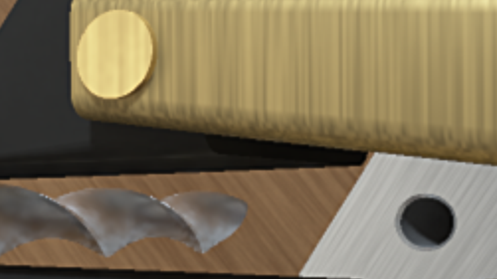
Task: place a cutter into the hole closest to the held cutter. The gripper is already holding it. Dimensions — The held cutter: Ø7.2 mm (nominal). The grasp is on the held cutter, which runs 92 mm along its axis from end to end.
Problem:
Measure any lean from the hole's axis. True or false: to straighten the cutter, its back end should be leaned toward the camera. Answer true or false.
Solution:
true
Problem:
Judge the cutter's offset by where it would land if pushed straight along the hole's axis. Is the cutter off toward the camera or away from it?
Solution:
away
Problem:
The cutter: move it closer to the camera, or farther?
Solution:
Closer
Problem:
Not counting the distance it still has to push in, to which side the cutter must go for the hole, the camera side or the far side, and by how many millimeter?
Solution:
To the camera side, 0.8 mm.
